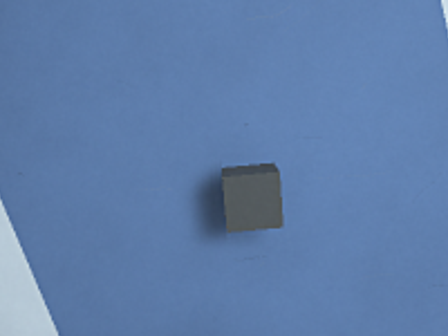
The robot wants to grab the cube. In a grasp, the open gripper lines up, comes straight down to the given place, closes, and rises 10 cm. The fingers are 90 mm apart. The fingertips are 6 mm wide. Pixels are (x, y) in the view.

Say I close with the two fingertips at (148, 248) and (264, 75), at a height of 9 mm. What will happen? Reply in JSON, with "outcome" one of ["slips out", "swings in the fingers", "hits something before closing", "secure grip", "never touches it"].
{"outcome": "never touches it"}
